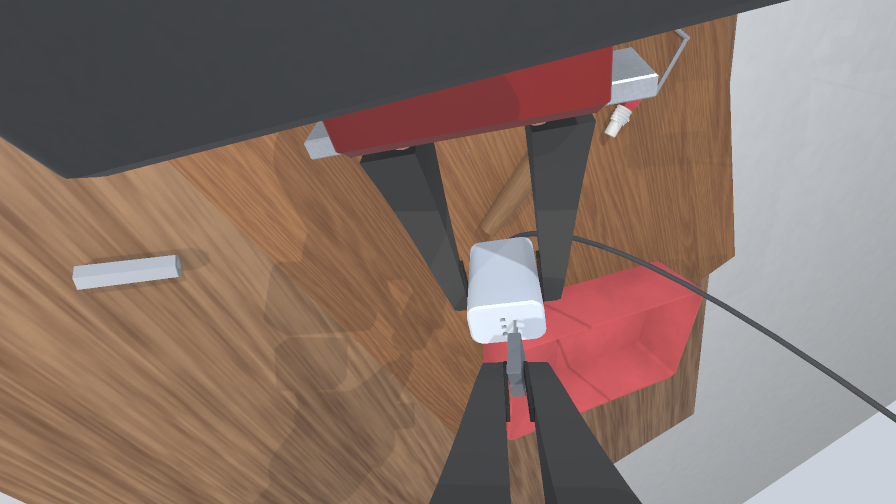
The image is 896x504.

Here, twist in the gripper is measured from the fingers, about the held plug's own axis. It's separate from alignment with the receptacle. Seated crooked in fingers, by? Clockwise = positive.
-8°
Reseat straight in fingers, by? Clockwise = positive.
+8°
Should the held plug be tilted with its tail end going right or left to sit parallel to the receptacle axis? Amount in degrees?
Right, 4°
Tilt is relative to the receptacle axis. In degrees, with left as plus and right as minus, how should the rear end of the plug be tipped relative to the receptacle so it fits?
-4°
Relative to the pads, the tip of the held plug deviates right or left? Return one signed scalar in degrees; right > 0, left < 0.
4
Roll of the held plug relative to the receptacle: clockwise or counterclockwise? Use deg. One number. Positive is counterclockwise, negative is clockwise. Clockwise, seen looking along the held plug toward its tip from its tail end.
2
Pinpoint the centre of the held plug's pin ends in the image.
(516, 328)
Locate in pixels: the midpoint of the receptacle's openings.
(504, 327)
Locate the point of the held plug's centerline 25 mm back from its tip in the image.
(516, 381)
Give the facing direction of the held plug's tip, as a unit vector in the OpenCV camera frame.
[0.14, -0.54, 0.83]
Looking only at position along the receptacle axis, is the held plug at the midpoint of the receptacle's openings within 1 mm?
Yes
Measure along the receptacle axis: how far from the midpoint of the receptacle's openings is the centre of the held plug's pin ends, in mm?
0.2 mm
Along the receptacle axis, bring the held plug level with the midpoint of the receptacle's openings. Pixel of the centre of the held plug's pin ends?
(516, 327)
